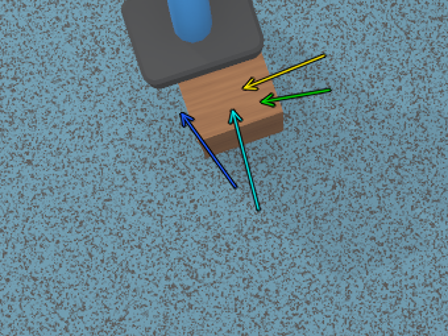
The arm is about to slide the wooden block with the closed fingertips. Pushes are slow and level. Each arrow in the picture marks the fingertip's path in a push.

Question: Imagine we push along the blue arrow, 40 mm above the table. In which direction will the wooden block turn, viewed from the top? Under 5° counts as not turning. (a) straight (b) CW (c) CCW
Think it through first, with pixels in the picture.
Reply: The push goes from (235, 187) to (182, 114).
In the picture, it goes mostly up.
The center of mass is at (230, 99). Projected to the push's height, it's at (227, 90).
The push's line passes left of the center of mass.
Pushing up, left of the center of mass, turns it clockwise.
Answer: b
